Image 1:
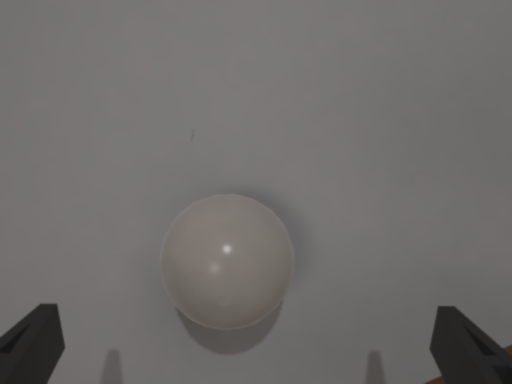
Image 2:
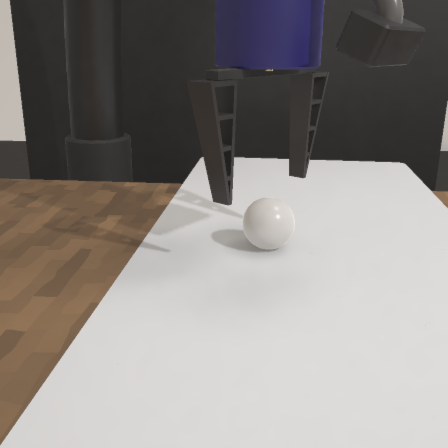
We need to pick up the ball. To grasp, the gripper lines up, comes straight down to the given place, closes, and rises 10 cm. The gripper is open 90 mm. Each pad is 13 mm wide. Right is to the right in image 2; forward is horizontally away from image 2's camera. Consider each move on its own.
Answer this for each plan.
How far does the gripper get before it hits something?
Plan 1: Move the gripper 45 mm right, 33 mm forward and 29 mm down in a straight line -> About 40 mm
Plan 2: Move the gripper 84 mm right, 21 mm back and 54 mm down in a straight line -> About 90 mm
